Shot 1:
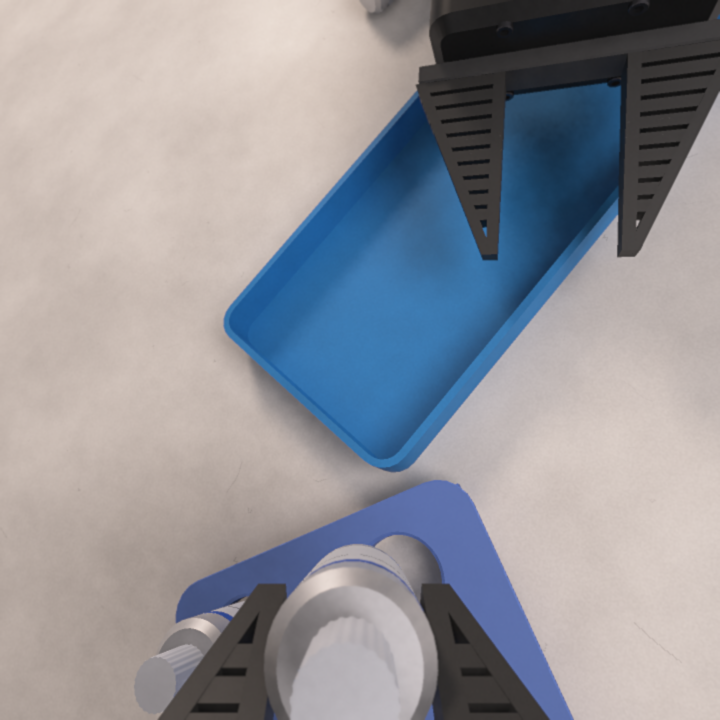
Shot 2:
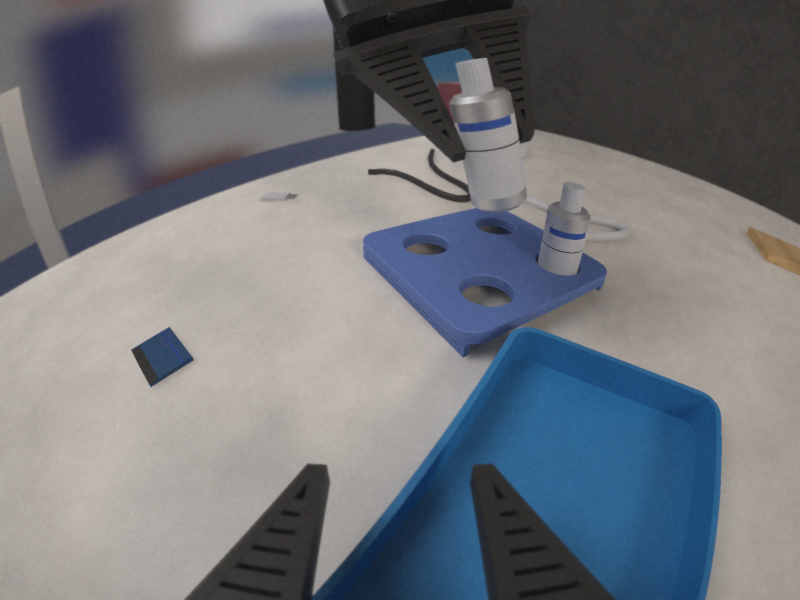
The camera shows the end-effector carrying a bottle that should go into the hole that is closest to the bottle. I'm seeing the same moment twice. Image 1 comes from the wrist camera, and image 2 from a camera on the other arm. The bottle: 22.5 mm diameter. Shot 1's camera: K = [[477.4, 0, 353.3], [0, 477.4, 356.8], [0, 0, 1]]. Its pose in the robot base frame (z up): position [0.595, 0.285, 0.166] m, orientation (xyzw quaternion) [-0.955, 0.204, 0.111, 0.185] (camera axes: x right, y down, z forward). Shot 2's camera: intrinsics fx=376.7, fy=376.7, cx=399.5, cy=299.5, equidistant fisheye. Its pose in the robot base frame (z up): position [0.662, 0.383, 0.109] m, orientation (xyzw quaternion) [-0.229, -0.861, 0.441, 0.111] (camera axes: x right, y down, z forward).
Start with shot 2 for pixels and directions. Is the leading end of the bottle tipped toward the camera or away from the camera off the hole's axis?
Away
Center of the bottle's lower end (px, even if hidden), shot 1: (358, 599)
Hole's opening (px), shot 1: (399, 579)
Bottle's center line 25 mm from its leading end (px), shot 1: (354, 627)
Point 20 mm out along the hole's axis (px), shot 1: (383, 588)
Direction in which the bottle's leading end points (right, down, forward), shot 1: [0.03, 0.30, 0.95]
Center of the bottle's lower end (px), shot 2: (499, 202)
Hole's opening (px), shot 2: (487, 289)
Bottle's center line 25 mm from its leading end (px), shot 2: (489, 143)
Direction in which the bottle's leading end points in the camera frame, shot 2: [0.27, 0.77, 0.57]
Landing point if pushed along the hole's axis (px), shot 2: (488, 289)
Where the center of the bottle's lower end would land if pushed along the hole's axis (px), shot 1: (398, 577)
